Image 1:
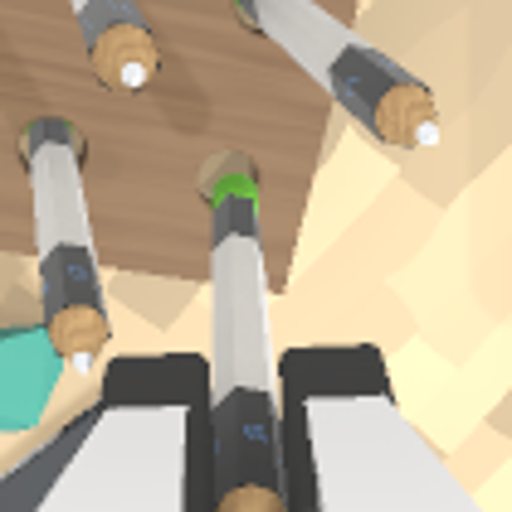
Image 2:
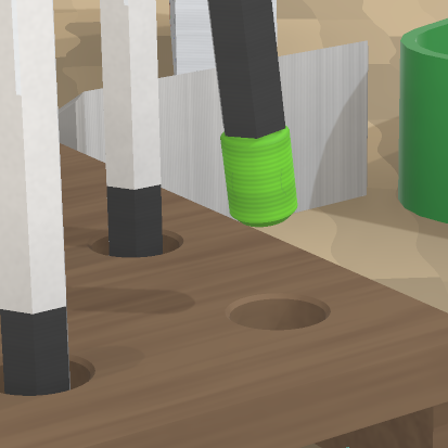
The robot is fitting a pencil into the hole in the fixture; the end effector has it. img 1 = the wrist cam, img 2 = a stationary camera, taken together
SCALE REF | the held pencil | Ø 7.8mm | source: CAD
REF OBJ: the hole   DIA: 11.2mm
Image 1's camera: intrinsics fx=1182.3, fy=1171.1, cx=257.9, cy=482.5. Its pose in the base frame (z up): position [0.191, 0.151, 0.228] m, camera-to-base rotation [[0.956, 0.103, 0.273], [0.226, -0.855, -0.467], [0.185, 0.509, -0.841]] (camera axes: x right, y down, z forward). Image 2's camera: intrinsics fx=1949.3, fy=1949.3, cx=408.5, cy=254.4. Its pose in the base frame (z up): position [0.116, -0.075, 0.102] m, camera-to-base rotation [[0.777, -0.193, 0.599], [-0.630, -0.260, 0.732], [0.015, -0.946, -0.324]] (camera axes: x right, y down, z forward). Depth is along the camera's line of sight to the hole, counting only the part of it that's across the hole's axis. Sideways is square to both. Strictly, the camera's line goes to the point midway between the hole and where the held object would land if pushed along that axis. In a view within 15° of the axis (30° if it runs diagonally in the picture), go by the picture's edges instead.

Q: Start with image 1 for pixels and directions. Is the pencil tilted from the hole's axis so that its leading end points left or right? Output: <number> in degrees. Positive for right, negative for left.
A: 8
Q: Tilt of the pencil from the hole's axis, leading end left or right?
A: Right
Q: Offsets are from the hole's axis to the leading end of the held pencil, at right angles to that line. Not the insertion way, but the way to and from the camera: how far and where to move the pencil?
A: 1.5 mm farther from the camera
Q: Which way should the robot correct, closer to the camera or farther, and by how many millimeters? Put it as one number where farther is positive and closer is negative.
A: +1.5 mm
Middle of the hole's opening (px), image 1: (227, 181)
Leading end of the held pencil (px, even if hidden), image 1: (234, 194)
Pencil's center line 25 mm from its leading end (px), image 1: (237, 245)
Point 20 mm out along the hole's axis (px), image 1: (247, 217)
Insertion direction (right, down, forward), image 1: [-0.18, -0.51, 0.84]
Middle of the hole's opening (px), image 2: (277, 311)
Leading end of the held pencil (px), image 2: (264, 216)
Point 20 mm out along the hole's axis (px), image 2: (276, 144)
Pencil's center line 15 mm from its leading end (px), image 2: (250, 93)
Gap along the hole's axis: 11.4 mm
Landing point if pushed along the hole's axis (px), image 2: (265, 310)
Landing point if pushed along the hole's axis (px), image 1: (224, 175)
